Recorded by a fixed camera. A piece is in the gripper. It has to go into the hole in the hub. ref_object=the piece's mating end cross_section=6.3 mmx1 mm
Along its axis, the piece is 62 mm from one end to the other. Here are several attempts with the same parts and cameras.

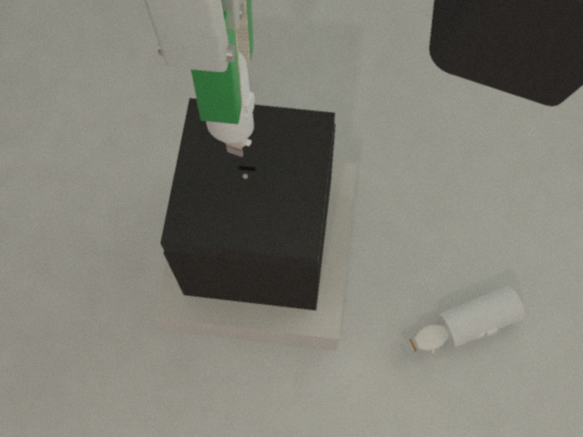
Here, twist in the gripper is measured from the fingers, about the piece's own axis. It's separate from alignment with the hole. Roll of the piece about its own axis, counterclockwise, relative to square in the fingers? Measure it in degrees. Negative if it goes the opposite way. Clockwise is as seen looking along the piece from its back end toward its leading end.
-15
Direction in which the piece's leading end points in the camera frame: [0.01, 0.38, 0.92]

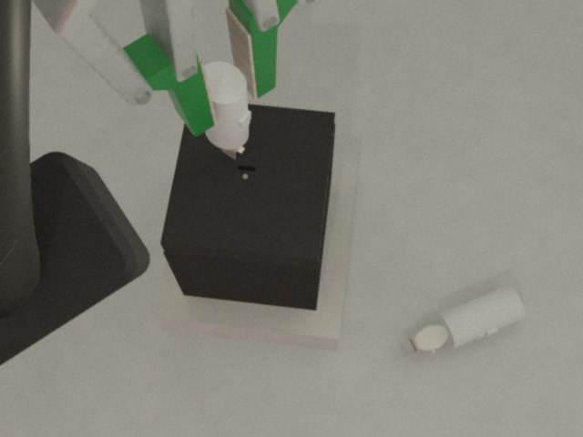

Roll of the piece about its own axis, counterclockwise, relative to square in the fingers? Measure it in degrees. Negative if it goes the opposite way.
21
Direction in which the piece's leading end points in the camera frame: [-0.04, 0.32, 0.95]

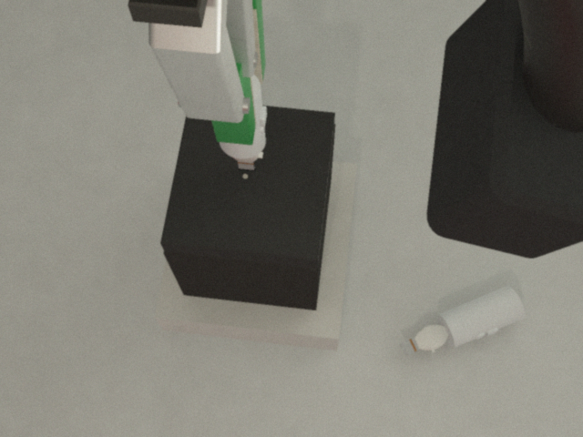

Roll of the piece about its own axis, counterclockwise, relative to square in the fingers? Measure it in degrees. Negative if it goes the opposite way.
0
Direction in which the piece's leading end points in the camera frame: [0.01, 0.38, 0.92]

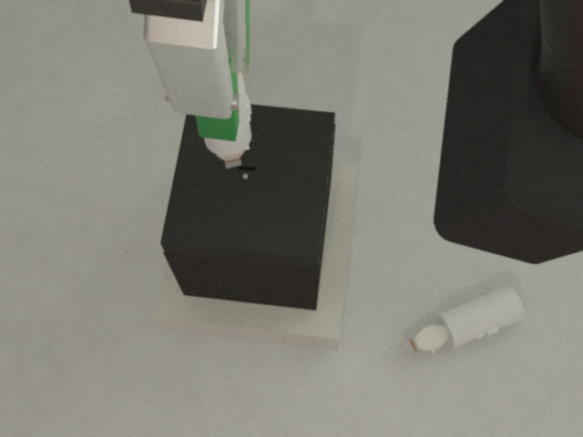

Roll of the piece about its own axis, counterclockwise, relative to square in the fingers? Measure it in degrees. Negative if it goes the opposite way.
20
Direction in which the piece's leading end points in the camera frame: [0.02, 0.39, 0.92]

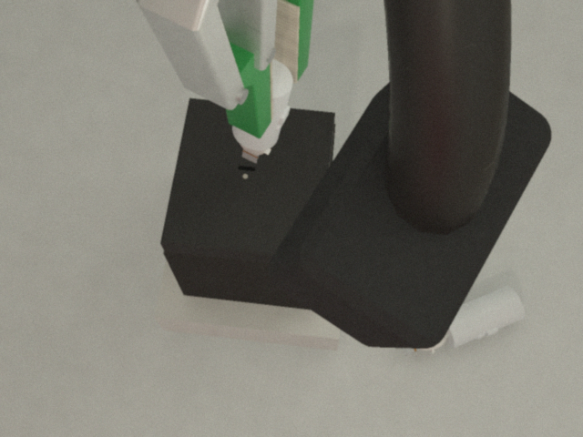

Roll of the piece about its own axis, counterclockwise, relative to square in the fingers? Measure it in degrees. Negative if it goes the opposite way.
4
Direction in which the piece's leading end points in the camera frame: [-0.14, 0.37, 0.92]

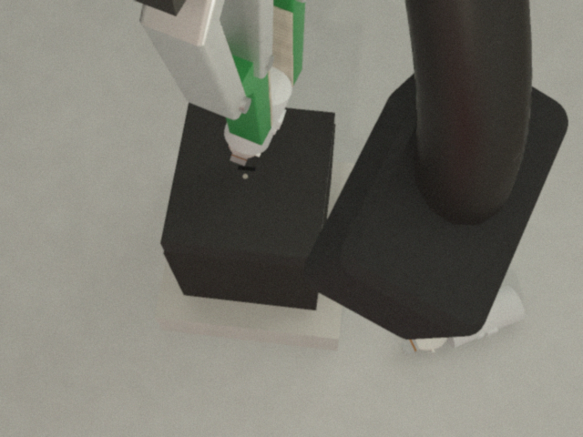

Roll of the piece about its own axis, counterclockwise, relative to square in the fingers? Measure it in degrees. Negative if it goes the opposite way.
8
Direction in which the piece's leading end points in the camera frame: [-0.22, 0.35, 0.91]
